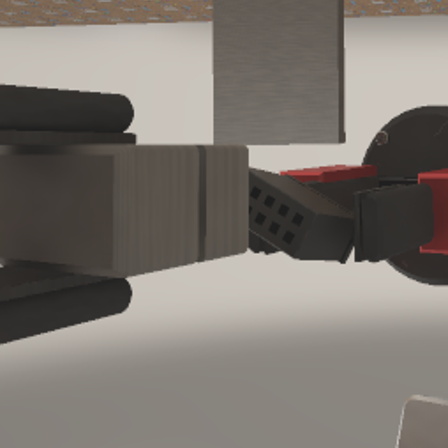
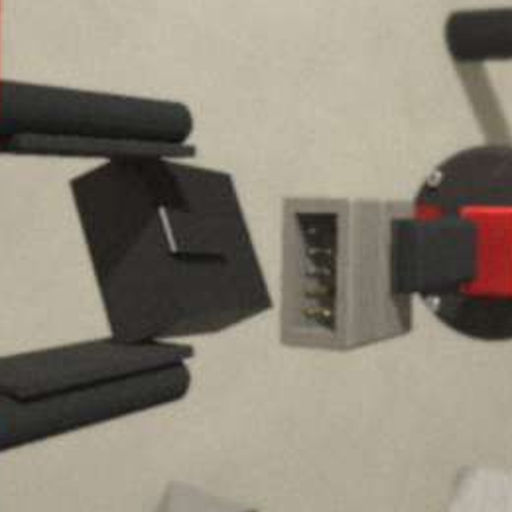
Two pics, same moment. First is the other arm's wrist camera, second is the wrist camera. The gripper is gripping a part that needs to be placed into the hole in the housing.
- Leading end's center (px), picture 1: (264, 210)
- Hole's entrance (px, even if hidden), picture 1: (180, 196)
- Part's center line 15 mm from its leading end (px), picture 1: (302, 215)
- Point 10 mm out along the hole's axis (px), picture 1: (223, 192)
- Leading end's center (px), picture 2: (224, 252)
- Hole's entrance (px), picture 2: (314, 272)
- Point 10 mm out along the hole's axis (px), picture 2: (278, 276)
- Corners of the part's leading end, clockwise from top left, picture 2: (177, 199), (231, 173), (274, 307), (218, 332)
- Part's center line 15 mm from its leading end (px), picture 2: (158, 249)
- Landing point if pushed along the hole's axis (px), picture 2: (334, 244)
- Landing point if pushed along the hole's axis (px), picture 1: (156, 224)

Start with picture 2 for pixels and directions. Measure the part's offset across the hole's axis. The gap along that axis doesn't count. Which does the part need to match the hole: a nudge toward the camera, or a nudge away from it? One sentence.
It needs a nudge away from the camera.

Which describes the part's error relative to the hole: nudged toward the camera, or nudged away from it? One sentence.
It's nudged toward the camera.

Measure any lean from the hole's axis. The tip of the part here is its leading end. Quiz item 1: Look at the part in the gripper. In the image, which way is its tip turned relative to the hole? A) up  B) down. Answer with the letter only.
B

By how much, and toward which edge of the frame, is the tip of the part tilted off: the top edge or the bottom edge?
4° toward the bottom edge

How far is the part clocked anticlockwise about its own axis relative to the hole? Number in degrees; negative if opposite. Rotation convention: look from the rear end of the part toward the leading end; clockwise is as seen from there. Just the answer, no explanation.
+25

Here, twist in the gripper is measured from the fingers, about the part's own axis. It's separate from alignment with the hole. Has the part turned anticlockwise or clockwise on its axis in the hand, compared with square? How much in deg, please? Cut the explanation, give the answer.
Anticlockwise, 24 degrees

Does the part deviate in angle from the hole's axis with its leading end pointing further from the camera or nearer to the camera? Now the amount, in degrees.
Further, 11 degrees

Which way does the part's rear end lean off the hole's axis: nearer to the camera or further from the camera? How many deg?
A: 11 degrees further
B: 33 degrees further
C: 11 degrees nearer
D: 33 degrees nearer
C

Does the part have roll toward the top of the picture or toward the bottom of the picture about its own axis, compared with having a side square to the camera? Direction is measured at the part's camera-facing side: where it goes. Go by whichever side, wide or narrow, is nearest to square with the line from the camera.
Up
